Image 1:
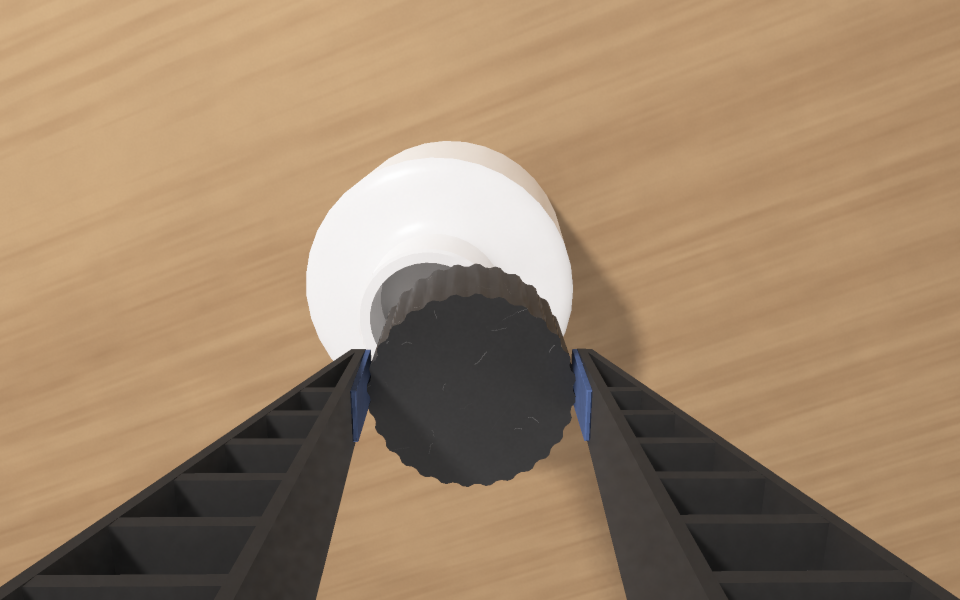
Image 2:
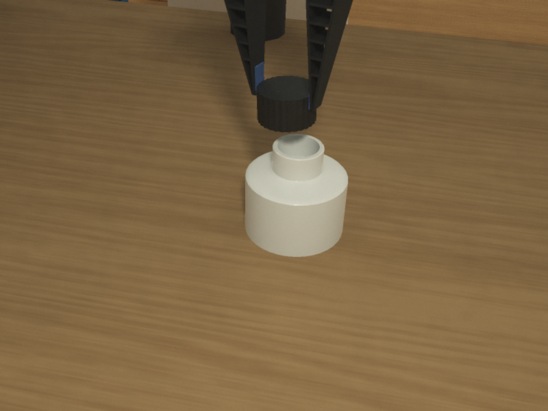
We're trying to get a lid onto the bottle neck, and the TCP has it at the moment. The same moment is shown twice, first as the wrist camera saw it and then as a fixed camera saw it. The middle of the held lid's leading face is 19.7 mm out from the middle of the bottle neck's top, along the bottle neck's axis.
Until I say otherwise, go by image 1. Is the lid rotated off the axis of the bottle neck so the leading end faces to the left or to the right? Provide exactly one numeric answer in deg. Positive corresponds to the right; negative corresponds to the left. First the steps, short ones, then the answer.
Leading end at (471, 352)
20 mm back along its center line: (471, 383)
If it were straight, that would be at (467, 384)
The difference has a component of 4.2 px to the right
At about 4.47 px/mm, that's 4.2 / 4.47 = 0.9 mm
Its back end leans asin(0.9 / 20) = 3° that way, so its leading end points to the left
So: -3
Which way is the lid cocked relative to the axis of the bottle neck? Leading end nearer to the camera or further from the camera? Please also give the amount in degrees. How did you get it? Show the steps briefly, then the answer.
Leading end at (471, 352)
20 mm back along its center line: (471, 383)
If it were straight, that would be at (467, 384)
The difference has a component of 1.3 px nearer to the camera
At about 4.13 px/mm, that's 1.3 / 4.13 = 0.3 mm
Its back end leans asin(0.3 / 20) = 1° that way, so its leading end points further from the camera
So: 1 degree further
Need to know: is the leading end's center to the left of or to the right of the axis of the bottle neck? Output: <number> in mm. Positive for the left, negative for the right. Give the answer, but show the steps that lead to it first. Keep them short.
Leading end at (471, 352), bottle neck at (429, 321)
Gap along the axis ≈ 19.7 mm
Pushed straight on, it lands at (475, 326)
Its miss has a component of 45.4 px to the right
Scale that way ≈ 3.66 px/mm
Offset = 45.4 / 3.66 = 12.4 mm
So: -12.4
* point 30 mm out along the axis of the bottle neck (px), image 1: (417, 362)
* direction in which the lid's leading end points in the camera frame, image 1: [-0.02, -0.29, 0.96]
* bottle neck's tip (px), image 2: (298, 146)
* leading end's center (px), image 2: (286, 118)
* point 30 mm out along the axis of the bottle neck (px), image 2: (300, 111)
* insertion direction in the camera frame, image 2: [-0.03, 0.81, 0.58]
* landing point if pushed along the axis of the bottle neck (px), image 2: (285, 140)
